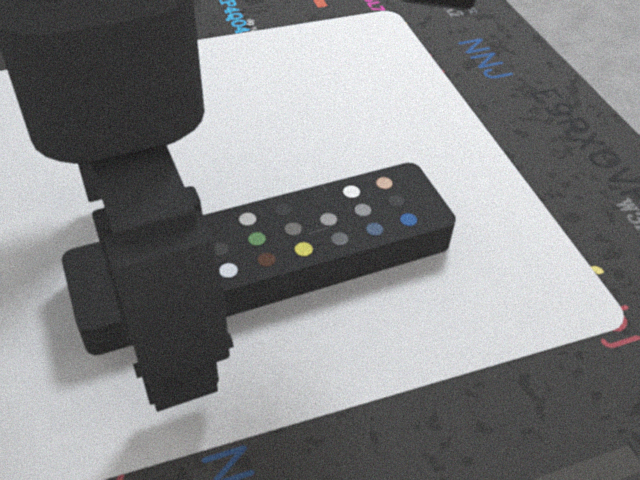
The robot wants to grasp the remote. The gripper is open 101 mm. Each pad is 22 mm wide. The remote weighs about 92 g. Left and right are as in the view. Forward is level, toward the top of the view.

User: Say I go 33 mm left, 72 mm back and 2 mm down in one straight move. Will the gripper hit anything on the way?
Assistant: Yes.
